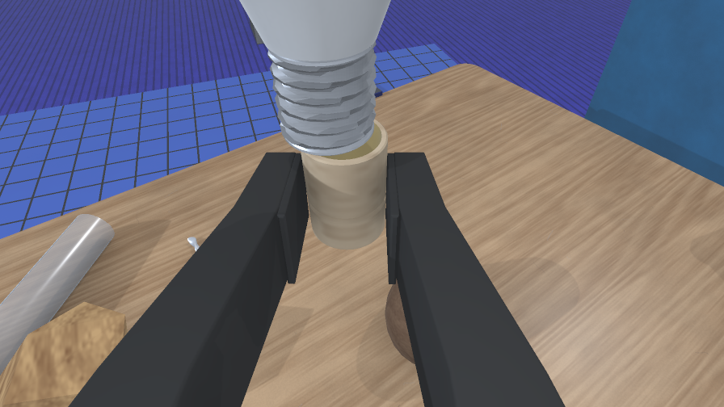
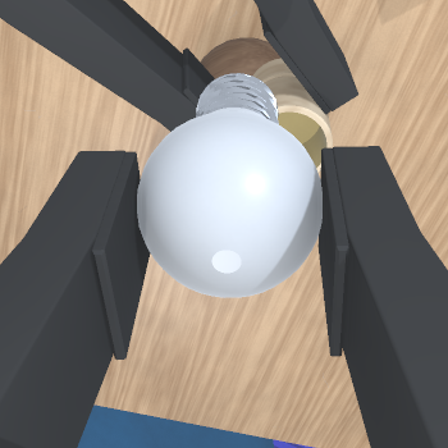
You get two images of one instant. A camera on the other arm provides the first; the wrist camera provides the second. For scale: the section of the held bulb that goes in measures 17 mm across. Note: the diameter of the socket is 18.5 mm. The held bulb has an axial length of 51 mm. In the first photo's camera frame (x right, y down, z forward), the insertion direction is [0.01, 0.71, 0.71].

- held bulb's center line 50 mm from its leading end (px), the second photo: (226, 257)
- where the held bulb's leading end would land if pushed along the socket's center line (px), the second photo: (240, 78)
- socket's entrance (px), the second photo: (288, 147)
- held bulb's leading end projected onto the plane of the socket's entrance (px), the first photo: (334, 195)
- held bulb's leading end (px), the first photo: (328, 129)
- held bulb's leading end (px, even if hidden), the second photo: (238, 109)
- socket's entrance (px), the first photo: (343, 135)
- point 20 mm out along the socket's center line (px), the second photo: (291, 190)
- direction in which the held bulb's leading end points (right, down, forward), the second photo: [0.00, -0.58, 0.81]
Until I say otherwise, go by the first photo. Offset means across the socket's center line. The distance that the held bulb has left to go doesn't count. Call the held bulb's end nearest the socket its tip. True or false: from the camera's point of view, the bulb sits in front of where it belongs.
True
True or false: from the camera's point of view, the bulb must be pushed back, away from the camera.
True
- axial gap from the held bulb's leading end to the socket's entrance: 17 mm
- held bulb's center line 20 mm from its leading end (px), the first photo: (319, 14)
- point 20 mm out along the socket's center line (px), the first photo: (339, 56)
